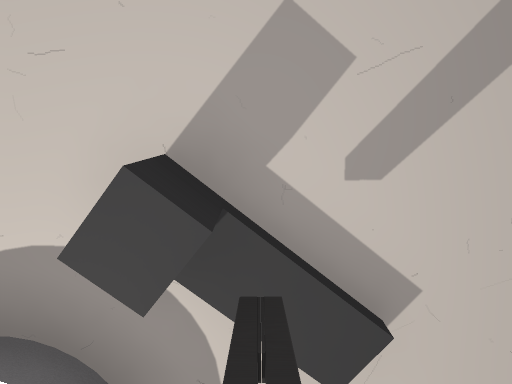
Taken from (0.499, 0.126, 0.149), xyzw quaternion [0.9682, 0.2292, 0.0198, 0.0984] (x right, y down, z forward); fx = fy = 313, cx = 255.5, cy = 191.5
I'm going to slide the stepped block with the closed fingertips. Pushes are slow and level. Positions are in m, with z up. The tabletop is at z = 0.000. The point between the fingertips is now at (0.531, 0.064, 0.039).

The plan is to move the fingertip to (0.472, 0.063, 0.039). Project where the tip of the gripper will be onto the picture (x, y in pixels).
(118, 245)

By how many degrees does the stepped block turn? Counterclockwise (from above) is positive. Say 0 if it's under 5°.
0

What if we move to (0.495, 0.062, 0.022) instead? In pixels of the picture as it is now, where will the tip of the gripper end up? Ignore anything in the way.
(182, 258)

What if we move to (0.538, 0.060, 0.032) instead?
(271, 315)

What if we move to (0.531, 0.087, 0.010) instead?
(282, 234)
